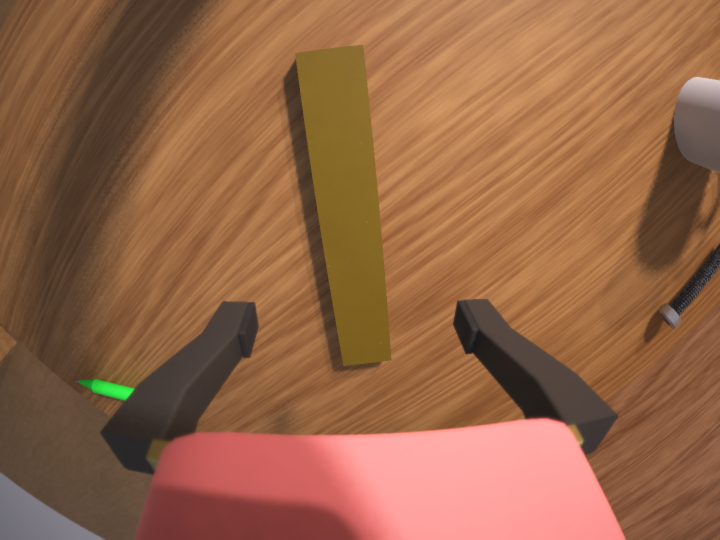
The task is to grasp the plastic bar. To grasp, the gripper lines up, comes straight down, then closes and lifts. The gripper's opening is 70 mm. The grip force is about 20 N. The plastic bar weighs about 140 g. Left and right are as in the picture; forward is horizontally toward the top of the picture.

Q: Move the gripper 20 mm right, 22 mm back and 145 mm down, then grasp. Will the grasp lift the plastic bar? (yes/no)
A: no

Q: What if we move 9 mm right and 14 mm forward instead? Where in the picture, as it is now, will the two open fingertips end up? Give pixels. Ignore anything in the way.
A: [278, 280] and [484, 278]

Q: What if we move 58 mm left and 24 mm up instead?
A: [89, 353] and [282, 365]
